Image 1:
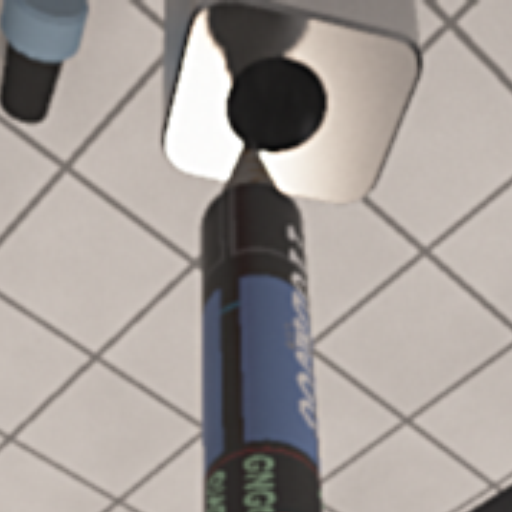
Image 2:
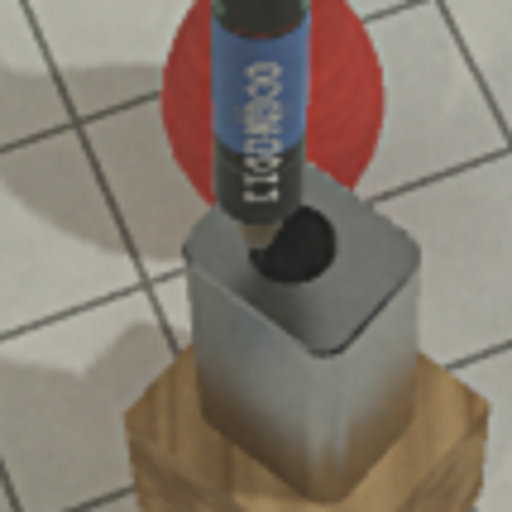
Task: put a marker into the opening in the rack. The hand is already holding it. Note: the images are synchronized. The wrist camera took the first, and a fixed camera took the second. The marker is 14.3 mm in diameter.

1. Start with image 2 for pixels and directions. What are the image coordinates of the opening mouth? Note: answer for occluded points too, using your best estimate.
(292, 243)
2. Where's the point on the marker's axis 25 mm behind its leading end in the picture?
(258, 172)
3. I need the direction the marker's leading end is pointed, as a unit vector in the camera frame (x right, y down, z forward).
[-0.03, 0.52, 0.85]
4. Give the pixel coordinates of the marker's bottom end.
(258, 254)
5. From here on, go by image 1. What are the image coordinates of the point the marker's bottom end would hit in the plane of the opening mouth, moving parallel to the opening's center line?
(248, 137)
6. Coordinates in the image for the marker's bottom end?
(248, 142)
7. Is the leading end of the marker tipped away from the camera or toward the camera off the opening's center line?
Away
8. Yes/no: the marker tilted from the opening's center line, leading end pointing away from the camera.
Yes
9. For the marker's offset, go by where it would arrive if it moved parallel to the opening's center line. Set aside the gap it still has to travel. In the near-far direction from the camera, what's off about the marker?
It's too far from the camera.
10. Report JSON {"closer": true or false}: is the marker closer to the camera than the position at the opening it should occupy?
{"closer": false}
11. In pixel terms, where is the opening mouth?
(275, 106)
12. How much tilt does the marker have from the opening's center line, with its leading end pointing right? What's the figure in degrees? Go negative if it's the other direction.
0
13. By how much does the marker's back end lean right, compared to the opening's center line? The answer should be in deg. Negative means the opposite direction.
0
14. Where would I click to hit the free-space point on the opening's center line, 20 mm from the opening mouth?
(279, 199)
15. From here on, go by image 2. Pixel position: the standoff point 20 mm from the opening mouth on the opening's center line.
(290, 184)
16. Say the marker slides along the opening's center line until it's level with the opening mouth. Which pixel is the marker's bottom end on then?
(258, 258)
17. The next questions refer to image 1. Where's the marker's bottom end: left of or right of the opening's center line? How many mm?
4 mm left
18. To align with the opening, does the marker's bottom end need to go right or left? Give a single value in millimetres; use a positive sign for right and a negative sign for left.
4
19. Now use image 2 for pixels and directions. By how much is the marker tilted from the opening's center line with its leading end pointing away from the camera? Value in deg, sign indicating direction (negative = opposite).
-3
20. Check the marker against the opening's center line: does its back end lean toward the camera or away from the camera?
Away
